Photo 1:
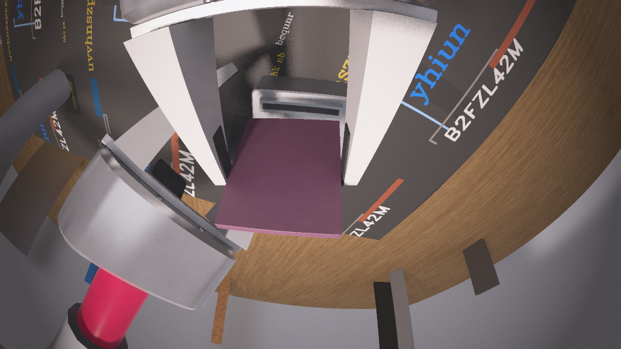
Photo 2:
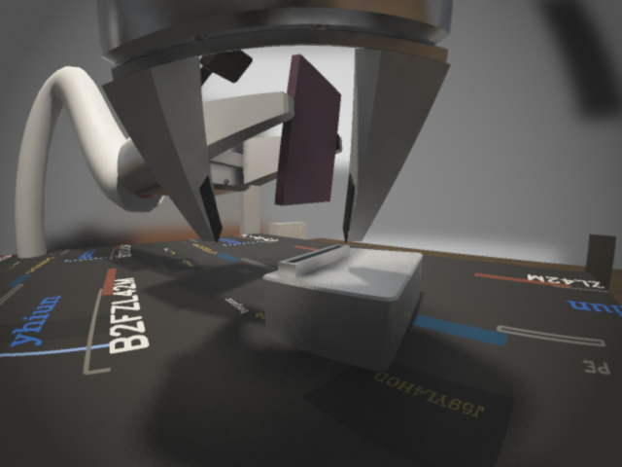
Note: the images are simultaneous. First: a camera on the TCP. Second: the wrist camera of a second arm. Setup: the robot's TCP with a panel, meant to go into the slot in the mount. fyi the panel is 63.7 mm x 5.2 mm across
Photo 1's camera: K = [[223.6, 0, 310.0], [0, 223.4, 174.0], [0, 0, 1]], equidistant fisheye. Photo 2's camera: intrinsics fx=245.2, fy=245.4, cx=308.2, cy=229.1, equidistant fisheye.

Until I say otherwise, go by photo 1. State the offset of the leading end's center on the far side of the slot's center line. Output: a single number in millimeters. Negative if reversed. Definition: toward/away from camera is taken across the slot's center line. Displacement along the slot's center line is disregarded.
-6.3
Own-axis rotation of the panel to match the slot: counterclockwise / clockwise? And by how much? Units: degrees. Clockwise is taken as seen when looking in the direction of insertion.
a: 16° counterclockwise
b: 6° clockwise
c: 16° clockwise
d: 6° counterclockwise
b
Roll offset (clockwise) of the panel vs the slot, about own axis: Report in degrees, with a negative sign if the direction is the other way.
-6
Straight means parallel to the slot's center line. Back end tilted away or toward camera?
away
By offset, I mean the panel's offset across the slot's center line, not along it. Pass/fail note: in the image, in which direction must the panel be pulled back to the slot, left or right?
Right
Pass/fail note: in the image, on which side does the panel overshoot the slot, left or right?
Left
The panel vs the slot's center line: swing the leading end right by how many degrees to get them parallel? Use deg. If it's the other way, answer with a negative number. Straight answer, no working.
-2
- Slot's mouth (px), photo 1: (300, 109)
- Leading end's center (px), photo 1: (293, 121)
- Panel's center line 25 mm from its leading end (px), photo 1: (288, 147)
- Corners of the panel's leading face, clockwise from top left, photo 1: (249, 118), (339, 120), (338, 126), (250, 123)
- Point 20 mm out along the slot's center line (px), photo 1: (299, 121)
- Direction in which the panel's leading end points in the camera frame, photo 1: [0.06, -0.81, 0.59]
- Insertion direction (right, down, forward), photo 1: [0.01, -0.71, 0.70]
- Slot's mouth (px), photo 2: (320, 252)
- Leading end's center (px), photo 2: (307, 202)
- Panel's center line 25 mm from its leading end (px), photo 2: (311, 162)
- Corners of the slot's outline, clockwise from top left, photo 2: (285, 261), (338, 245), (345, 245), (294, 263)
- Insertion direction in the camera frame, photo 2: [0.01, 1.00, 0.09]
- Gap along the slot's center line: 30.9 mm
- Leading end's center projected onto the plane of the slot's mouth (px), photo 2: (307, 252)
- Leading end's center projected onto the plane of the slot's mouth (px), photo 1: (296, 101)
